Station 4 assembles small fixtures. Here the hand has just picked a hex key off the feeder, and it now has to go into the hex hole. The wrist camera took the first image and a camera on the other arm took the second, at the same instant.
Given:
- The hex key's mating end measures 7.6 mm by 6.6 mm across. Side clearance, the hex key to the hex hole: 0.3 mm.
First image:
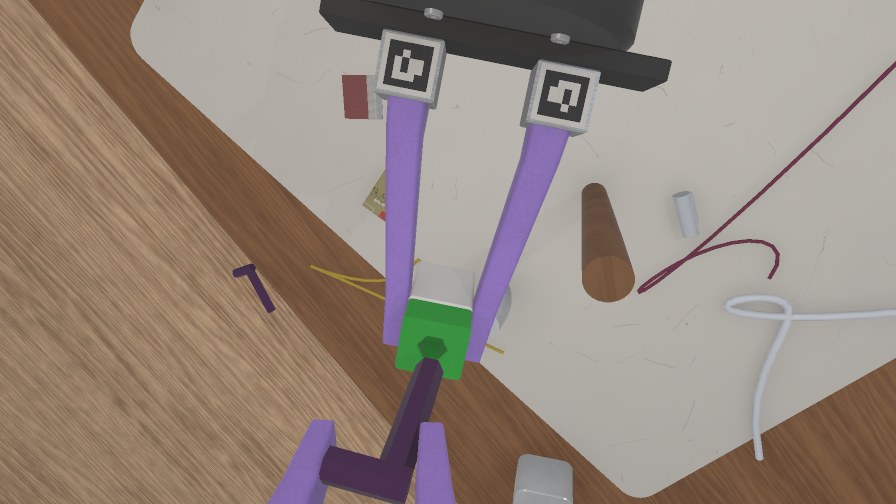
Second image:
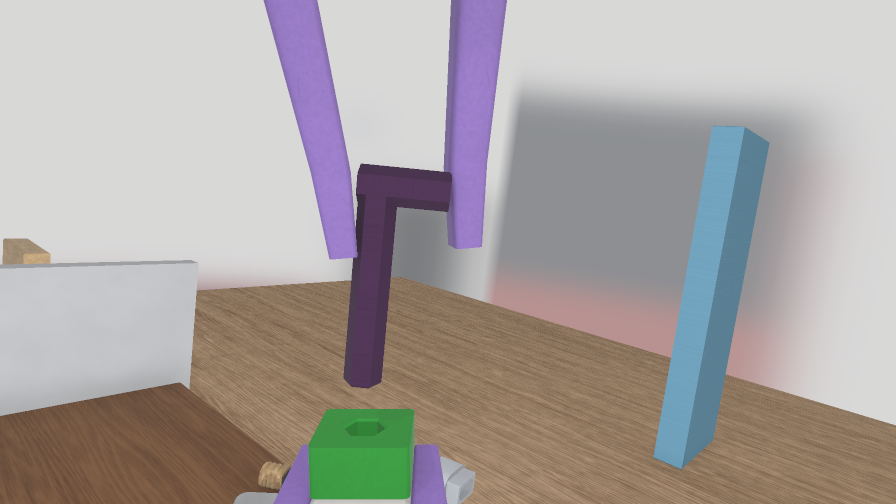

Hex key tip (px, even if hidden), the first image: (430, 367)
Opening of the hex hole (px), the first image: (432, 349)
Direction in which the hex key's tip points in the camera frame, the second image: [-0.10, 0.99, 0.11]
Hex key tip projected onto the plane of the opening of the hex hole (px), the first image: (433, 347)
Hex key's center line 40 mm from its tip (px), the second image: (379, 181)
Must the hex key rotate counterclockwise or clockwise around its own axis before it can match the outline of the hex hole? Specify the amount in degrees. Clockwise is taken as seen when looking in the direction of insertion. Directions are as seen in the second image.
Clockwise, 0.4 degrees
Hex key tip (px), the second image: (362, 382)
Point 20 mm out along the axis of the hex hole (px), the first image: (423, 395)
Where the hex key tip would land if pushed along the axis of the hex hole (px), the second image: (362, 428)
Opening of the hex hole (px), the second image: (365, 426)
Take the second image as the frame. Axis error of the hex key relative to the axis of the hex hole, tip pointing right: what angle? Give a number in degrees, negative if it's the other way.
-5.6
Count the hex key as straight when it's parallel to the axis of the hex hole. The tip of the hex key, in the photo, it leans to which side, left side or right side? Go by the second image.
left
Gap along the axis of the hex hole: 9.6 mm
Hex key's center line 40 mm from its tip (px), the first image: (389, 485)
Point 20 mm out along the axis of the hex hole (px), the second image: (363, 330)
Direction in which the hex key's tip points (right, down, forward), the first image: [0.18, -0.38, 0.91]
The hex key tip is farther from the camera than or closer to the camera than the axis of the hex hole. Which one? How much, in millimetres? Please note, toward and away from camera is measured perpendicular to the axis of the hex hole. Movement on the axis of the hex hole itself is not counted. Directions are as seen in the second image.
Closer, 0.7 mm
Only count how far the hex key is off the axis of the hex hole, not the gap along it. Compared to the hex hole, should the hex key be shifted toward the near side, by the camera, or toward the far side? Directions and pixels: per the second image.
Toward the far side, 0.7 mm.
